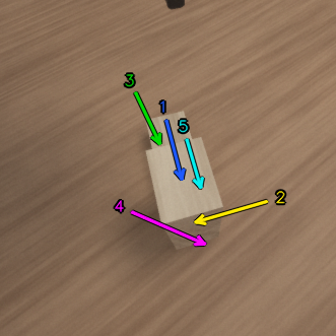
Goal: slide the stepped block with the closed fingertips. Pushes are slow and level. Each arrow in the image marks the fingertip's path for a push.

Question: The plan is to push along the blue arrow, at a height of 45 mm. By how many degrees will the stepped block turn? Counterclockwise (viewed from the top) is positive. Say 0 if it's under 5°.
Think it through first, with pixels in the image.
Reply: The push goes from [166, 120] to [181, 178].
In the image, it goes mostly down.
The center of mass is at [183, 185]. Projected to the push's height, it's at [181, 175].
The push's line passes through the center of mass.
Pushing down, through the center of mass, slides it with almost no turn.
Answer: 0
